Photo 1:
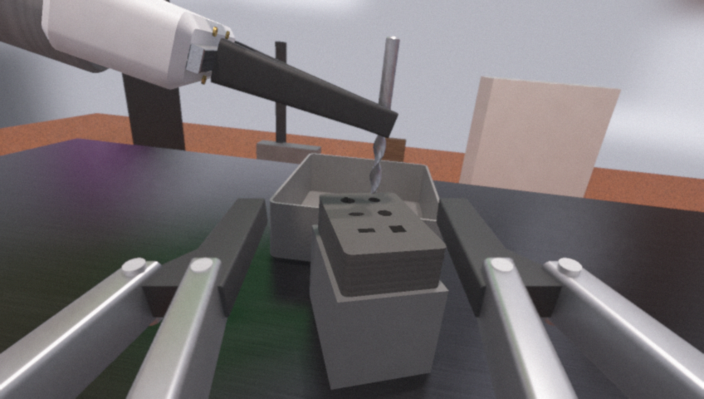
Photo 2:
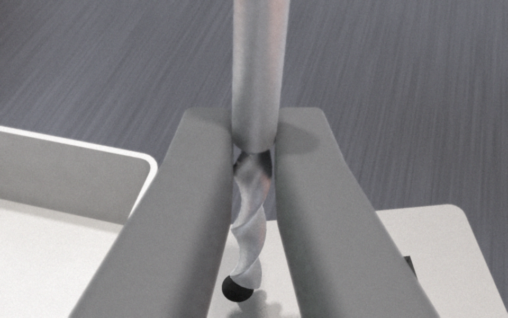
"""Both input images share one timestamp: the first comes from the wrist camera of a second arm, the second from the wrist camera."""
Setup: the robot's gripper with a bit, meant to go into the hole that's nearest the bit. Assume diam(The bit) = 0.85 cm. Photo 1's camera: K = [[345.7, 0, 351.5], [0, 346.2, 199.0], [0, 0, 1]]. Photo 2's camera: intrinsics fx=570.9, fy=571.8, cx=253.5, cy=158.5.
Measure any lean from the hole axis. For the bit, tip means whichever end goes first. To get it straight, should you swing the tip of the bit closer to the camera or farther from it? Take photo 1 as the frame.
closer
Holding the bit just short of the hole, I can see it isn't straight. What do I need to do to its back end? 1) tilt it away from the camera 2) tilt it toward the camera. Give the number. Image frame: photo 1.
1
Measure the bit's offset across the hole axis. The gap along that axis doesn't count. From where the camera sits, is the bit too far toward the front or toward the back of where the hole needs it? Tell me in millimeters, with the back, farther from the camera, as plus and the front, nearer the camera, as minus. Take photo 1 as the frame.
-2.6 mm
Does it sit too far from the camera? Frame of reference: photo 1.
No.
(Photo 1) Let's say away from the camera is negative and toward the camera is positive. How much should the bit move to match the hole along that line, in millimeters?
-2.6 mm
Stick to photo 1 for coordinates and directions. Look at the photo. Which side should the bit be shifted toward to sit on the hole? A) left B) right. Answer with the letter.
B
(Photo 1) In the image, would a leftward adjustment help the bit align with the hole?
No
